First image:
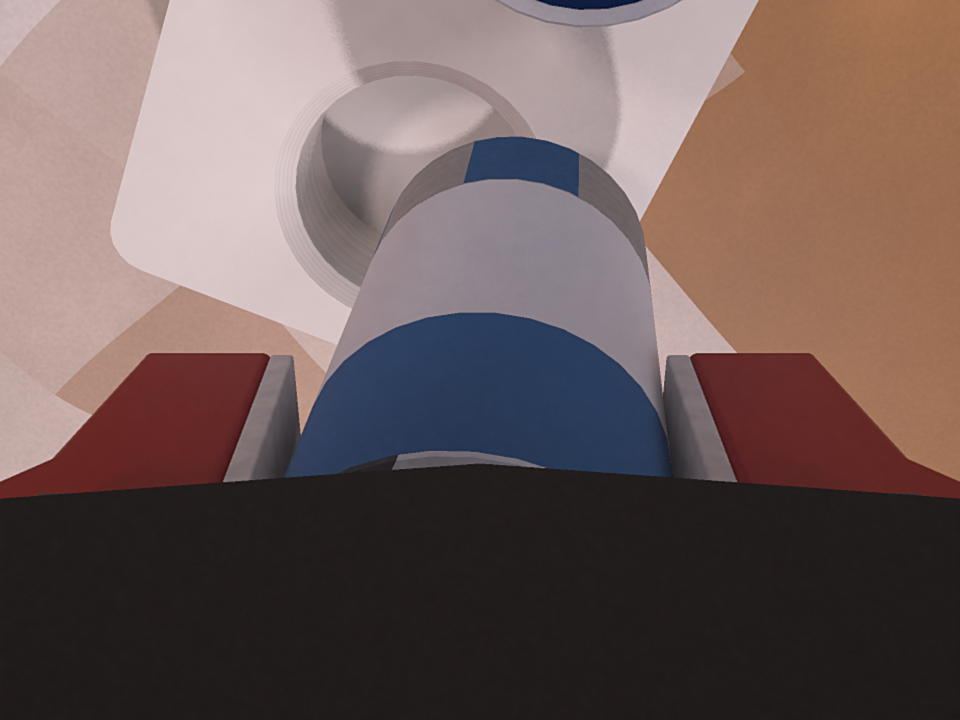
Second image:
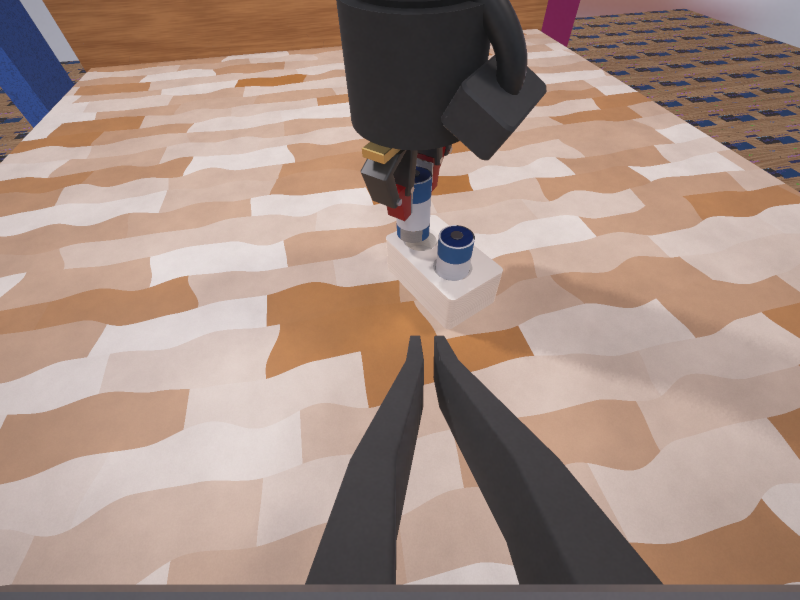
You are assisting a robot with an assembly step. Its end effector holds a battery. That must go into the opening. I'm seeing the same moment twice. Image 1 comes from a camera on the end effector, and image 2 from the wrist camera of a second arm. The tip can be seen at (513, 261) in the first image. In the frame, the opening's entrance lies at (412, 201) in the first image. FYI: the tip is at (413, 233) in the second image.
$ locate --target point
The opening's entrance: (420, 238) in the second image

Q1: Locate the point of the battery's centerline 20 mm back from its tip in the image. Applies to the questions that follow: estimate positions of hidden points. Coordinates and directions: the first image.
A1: (499, 366)
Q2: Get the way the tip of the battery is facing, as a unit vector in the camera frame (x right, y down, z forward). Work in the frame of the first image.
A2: [0.09, -0.52, 0.85]
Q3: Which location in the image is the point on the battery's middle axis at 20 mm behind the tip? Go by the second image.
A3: (413, 211)
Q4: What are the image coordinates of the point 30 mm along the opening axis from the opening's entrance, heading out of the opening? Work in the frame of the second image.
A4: (421, 209)
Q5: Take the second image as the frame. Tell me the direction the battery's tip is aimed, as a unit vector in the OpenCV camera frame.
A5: [0.02, 0.69, 0.73]
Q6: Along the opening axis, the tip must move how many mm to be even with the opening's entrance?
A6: 13.4 mm
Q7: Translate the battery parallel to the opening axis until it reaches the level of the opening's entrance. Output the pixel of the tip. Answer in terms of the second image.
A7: (412, 245)
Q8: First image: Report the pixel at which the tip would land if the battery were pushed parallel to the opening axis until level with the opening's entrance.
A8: (514, 212)
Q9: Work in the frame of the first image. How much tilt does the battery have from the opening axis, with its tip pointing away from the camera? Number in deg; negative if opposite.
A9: -2
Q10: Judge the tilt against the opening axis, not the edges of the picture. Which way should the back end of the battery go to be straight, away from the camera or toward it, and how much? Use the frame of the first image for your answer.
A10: Toward the camera, 2 degrees.
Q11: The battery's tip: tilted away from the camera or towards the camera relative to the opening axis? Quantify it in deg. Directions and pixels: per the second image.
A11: 4 deg towards
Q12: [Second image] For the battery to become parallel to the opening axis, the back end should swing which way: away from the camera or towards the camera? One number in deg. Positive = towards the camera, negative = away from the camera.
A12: +4
